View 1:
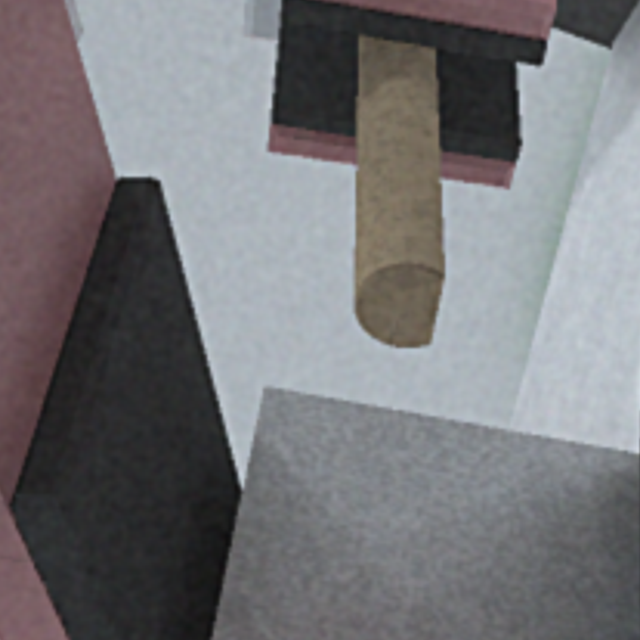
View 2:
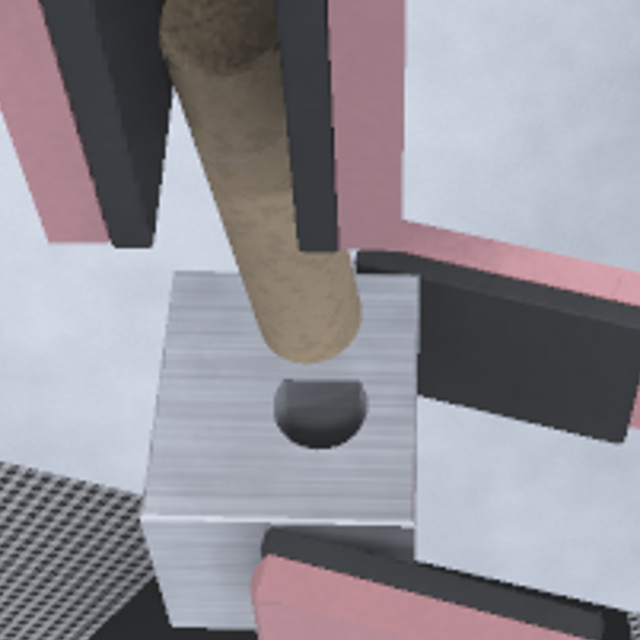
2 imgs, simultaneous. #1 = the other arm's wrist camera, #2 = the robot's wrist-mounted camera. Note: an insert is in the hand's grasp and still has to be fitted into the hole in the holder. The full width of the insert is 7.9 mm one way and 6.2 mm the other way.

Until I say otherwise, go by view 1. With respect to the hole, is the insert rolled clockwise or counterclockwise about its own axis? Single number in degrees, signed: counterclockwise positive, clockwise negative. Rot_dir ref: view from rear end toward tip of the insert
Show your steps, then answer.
Across its tip, its midline runs from (365, 303) to (449, 314)
Matched to the hole, that would run from (365, 303) to (449, 314)
So it's rolled about 0°
So: 0
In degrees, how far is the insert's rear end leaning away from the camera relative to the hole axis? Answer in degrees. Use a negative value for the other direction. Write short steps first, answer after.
Tip at (407, 309)
30 mm back along its center line: (404, 89)
If it were straight, that would be at (438, 71)
The difference has a component of 21.8 px away from the camera
At about 10.04 px/mm, that's 21.8 / 10.04 = 2.2 mm
Its rear end leans asin(2.2 / 30) = 4° that way, so its tip points towards the camera
So: 4
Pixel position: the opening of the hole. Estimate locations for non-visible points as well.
(412, 497)
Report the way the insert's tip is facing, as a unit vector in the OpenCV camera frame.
[0.09, 0.75, -0.66]
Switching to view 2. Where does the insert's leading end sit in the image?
(310, 317)
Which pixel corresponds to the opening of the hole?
(320, 405)
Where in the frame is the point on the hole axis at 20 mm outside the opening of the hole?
(310, 279)
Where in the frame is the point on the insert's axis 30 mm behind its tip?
(247, 98)
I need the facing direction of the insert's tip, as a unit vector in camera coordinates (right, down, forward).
[0.10, 0.60, 0.79]
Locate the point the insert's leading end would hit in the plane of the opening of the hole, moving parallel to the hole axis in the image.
(319, 425)
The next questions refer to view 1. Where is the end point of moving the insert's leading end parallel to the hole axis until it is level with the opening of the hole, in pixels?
(384, 492)
